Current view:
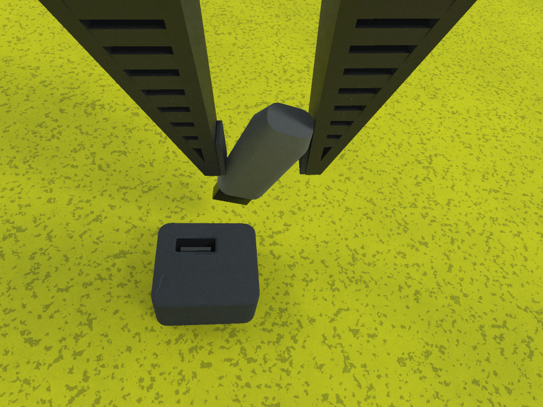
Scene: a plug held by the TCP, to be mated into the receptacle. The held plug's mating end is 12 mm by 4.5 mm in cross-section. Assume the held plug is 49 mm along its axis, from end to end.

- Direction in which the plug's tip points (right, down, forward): [-0.37, 0.33, 0.87]
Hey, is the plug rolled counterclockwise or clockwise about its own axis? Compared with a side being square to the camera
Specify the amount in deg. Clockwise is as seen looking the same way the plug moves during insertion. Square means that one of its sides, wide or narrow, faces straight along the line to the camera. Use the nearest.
31° counterclockwise
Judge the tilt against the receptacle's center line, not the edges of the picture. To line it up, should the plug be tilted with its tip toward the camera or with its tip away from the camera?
Tilt it 18° with its tip toward the camera.
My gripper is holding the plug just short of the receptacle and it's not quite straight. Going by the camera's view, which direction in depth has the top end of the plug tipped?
Toward the camera
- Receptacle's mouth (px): (195, 245)
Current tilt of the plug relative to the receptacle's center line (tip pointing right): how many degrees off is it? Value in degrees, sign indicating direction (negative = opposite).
-13
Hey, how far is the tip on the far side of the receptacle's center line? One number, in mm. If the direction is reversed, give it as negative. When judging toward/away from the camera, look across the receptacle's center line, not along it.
14.5
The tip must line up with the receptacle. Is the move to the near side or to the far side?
Near side
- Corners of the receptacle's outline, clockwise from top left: (176, 238), (215, 238), (215, 251), (175, 252)
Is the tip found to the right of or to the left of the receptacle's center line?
Right
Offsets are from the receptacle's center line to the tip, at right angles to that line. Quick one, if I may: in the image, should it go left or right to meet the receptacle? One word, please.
left
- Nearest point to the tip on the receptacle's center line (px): (195, 231)
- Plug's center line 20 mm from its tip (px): (249, 172)
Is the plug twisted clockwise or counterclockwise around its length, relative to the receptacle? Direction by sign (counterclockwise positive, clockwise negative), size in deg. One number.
-3
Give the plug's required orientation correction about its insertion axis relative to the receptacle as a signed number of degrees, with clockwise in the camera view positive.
-3°
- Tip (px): (230, 196)
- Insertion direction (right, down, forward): [-0.14, 0.61, 0.78]
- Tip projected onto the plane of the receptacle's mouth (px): (229, 209)
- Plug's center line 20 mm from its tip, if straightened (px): (233, 153)
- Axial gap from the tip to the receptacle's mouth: 7.6 mm
